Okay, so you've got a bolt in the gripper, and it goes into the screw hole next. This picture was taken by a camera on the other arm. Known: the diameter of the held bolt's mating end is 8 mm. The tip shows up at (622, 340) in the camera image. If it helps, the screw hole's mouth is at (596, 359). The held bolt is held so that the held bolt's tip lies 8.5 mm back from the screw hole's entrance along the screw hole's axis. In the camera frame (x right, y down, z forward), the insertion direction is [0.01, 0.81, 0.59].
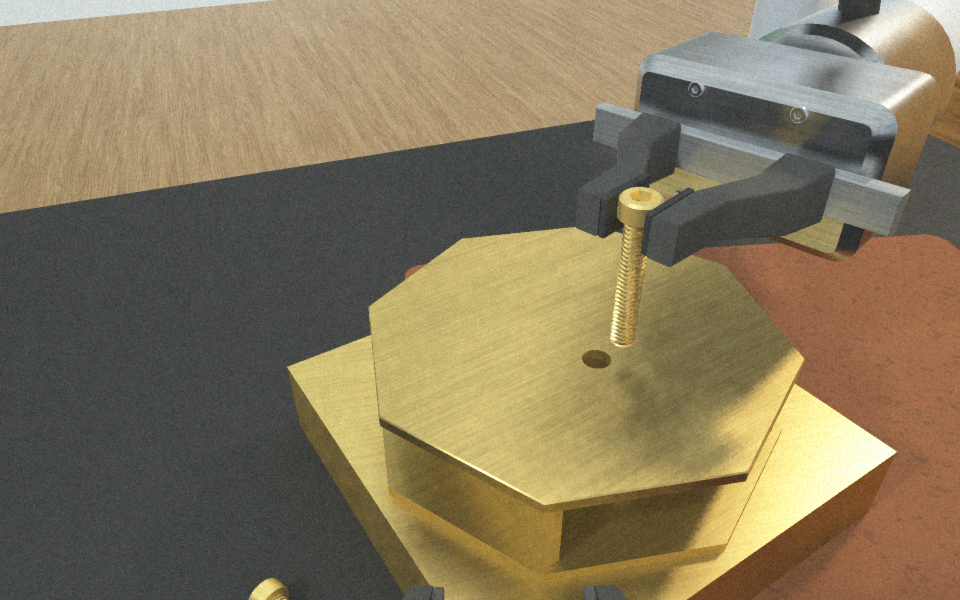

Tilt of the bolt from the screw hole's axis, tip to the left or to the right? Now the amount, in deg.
0°
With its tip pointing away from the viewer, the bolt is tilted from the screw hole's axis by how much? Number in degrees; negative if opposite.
1
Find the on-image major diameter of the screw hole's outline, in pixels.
29 px
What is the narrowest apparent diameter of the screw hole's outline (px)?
18 px
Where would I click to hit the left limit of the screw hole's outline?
(582, 357)
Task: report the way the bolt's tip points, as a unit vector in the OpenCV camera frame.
[0.01, 0.80, 0.61]
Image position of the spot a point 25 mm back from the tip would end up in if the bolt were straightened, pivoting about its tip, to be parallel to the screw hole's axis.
(630, 274)
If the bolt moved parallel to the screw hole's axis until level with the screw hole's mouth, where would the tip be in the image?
(619, 360)
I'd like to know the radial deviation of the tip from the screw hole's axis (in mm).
7.3 mm
